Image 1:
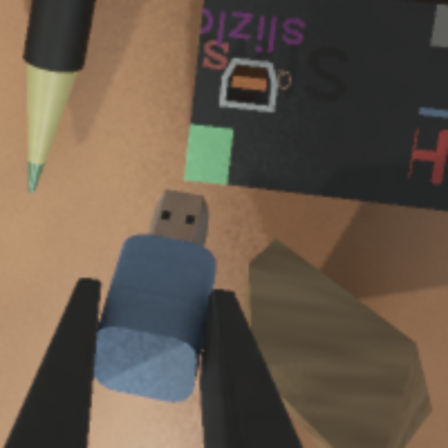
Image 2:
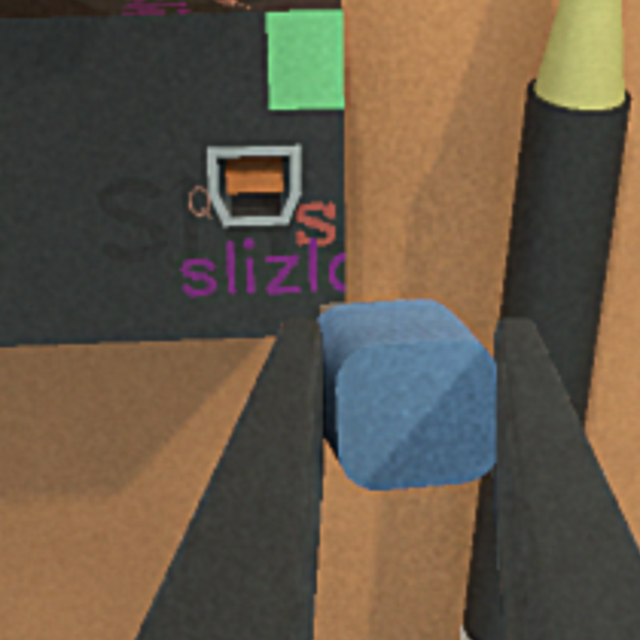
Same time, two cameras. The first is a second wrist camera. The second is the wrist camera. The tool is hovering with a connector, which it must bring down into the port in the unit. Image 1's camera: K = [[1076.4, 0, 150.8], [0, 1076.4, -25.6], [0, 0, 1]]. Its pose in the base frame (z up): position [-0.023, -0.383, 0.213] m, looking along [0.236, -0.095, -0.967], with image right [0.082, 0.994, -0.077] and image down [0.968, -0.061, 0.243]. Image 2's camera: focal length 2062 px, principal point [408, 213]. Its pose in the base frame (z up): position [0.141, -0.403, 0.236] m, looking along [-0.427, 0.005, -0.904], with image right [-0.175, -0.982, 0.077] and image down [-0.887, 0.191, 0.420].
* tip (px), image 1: [183, 209]
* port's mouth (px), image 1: [249, 84]
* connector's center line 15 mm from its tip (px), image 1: [164, 283]
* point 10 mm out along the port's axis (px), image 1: [250, 103]
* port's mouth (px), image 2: [254, 186]
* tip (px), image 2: [364, 339]
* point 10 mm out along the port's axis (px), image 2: [255, 223]
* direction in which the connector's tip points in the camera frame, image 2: [-0.17, -0.15, 0.97]
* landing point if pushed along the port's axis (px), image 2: [340, 147]
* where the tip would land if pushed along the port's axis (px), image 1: [194, 100]

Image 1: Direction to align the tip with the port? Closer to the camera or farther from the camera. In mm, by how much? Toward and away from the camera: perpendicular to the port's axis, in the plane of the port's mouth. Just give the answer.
3.7 mm closer

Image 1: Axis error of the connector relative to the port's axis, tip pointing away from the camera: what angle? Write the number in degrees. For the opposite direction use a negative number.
-16

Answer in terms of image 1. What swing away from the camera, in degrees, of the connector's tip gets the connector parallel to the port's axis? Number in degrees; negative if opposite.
16

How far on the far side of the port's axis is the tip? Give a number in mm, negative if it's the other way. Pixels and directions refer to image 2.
-4.0

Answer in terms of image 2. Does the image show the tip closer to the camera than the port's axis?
yes
